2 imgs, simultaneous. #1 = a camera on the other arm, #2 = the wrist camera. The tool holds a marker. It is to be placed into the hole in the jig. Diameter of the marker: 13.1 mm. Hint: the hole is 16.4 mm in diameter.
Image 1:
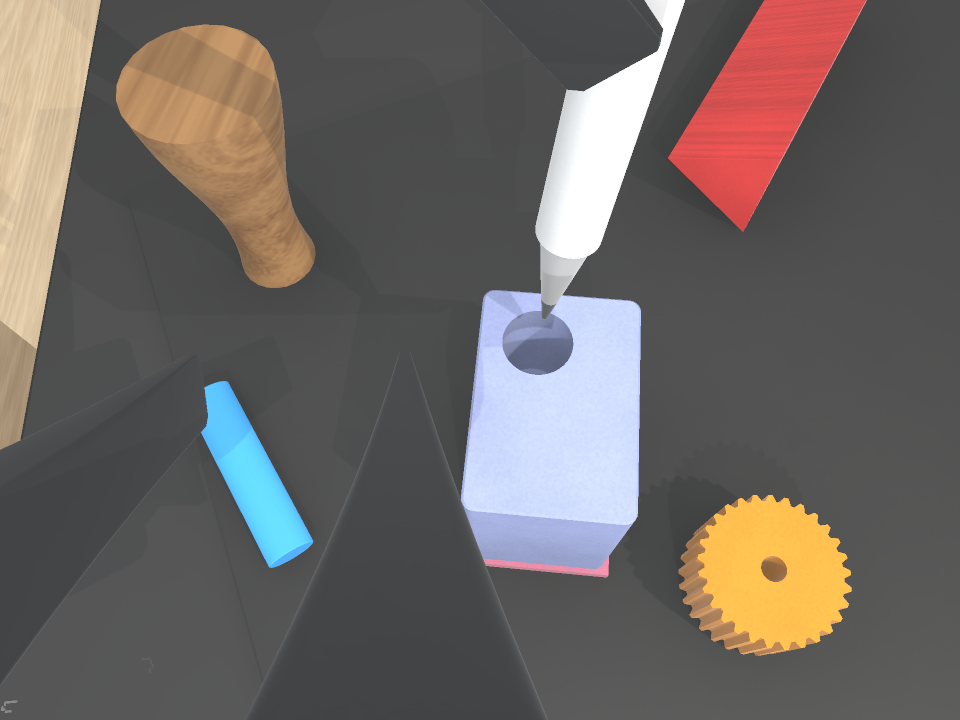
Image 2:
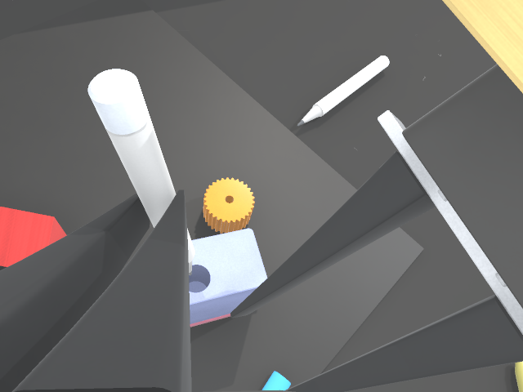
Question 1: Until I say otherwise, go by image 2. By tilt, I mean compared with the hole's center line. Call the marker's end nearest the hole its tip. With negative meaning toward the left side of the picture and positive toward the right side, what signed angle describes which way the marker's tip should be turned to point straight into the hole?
-9°
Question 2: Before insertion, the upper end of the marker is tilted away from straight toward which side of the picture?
Left
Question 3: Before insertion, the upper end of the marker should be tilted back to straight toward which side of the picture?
Right
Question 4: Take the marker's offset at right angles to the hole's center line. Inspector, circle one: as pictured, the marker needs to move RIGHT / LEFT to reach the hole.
Right
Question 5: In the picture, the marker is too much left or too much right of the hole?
Too much left
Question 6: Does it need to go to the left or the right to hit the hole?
right
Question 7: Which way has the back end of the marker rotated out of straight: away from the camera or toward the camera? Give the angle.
Away from the camera, 4°
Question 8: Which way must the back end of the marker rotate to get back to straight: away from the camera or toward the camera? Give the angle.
Toward the camera, 4°
